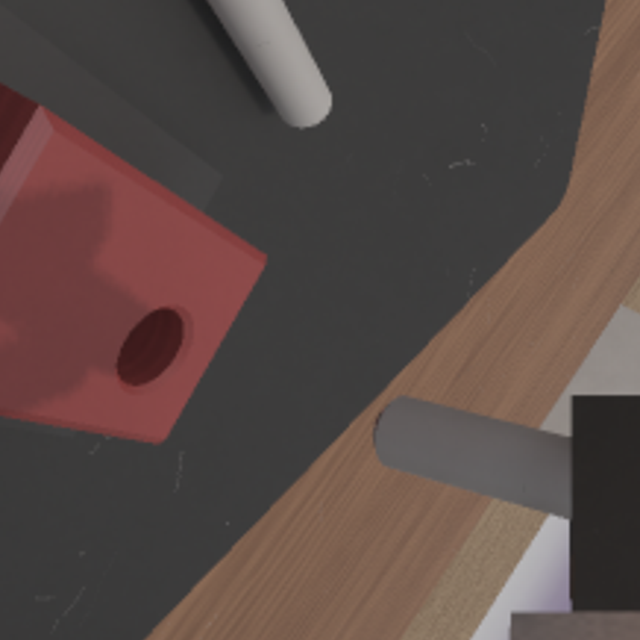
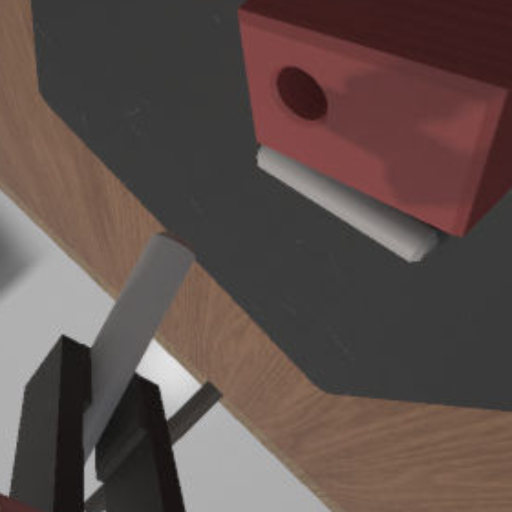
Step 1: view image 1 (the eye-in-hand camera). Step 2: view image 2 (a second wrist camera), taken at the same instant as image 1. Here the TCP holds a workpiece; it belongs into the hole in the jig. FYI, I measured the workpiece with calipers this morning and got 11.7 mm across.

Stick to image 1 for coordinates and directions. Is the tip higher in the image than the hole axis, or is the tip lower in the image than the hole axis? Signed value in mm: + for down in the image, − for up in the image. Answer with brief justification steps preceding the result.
Tip at (387, 428), hole at (156, 350)
Gap along the axis ≈ 42.2 mm
Pushed straight in, it lands at (180, 307)
Its miss has a component of 49.1 px up in the image
Scale that way ≈ 6.02 px/mm
Offset = 49.1 / 6.02 = 8.2 mm
Answer: -8.2
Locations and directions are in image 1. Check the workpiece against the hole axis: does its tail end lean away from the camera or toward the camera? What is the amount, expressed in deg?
14° toward
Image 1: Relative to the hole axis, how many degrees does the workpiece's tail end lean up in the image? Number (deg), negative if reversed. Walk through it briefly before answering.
Tip at (387, 428)
30 mm back along its center line: (555, 474)
If it were straight, that would be at (548, 523)
The difference has a component of 43.0 px up in the image
At about 6.69 px/mm, that's 43.0 / 6.69 = 6.4 mm
Its tail end leans asin(6.4 / 30) = 12° that way, so its tip points down in the image
Answer: 12
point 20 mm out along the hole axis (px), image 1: (251, 407)
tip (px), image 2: (177, 239)
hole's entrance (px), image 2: (297, 97)
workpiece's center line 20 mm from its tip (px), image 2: (137, 313)
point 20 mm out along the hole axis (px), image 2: (237, 152)
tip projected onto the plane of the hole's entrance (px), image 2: (300, 124)
